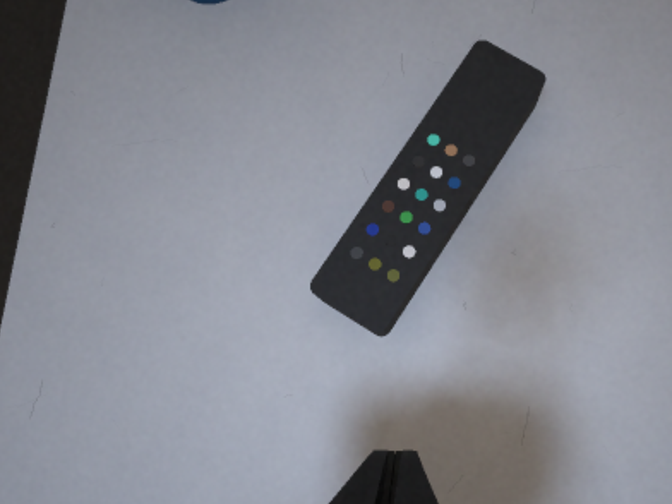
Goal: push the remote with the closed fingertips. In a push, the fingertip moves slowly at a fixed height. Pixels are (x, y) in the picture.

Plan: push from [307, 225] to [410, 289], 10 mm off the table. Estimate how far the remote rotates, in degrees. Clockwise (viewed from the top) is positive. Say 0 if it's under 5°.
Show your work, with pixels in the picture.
In the picture, it goes mostly right.
The center of mass is at [432, 187].
The push's line passes below the center of mass.
Pushing right, below the center of mass, turns it counterclockwise.
Answer: -32
